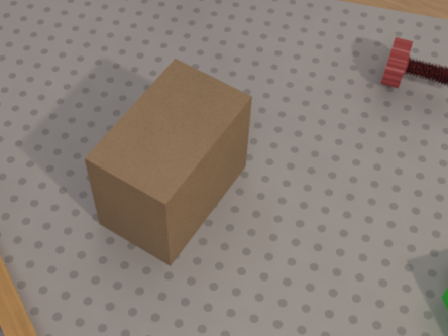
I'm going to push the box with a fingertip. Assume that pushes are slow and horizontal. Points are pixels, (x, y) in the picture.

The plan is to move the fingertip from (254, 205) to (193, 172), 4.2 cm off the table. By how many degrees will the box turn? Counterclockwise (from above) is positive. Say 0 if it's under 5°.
0
